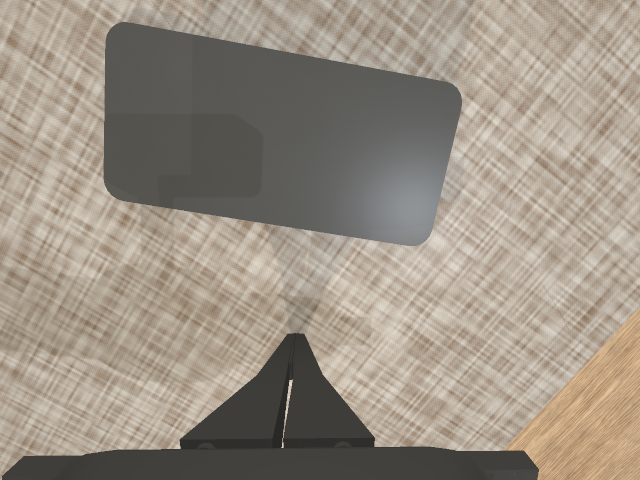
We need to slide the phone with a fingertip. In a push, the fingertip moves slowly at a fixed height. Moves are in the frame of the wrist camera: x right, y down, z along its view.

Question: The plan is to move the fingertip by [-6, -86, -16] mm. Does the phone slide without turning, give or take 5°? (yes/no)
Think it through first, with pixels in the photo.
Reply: The push goes from [296, 340] to [279, 170].
In the photo, it goes mostly up.
The center of mass is at [281, 145].
The push's line passes through the center of mass.
Pushing up, through the center of mass, slides it with almost no turn.
Answer: yes
